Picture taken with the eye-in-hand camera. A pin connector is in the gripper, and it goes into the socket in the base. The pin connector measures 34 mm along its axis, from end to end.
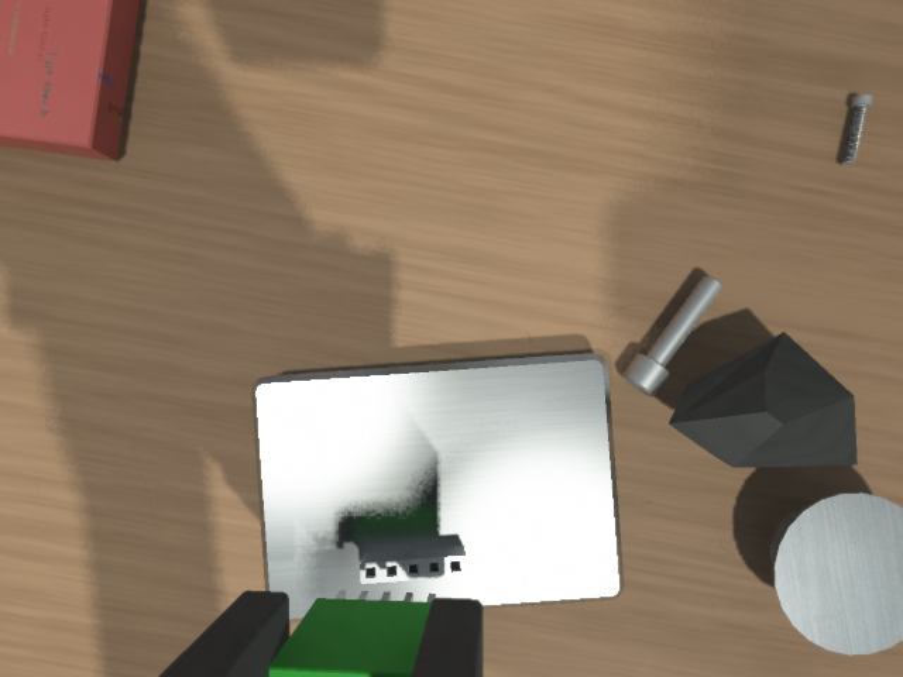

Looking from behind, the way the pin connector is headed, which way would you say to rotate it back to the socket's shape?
Counterclockwise.
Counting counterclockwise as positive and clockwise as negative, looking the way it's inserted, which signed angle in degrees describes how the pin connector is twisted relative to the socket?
-4°
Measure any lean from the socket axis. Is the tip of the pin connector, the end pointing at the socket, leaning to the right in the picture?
Yes
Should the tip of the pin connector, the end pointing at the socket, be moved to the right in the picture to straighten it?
No
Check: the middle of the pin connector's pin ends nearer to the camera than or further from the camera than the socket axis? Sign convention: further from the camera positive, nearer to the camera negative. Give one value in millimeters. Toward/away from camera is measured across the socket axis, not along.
3.7
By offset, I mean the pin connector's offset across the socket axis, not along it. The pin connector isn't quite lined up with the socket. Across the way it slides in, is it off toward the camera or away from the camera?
away
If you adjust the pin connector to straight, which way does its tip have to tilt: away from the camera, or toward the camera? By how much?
Away from the camera, 3 degrees
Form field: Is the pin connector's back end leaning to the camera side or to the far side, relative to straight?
The back end leans 3° to the far side.
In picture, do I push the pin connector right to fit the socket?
Yes
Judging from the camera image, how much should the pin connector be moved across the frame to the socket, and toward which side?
4.5 mm toward the right
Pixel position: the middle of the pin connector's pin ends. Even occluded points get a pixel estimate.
(387, 595)
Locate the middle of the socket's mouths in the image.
(413, 569)
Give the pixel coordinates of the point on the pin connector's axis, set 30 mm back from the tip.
(351, 674)
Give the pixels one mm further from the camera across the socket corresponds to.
4.2
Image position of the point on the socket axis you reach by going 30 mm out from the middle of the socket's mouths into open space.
(402, 632)
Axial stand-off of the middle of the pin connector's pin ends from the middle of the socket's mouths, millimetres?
8.0 mm
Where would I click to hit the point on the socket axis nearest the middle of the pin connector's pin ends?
(410, 583)
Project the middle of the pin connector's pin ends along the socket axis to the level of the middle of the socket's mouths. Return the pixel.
(391, 580)
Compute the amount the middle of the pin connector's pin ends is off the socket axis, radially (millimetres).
5.8 mm
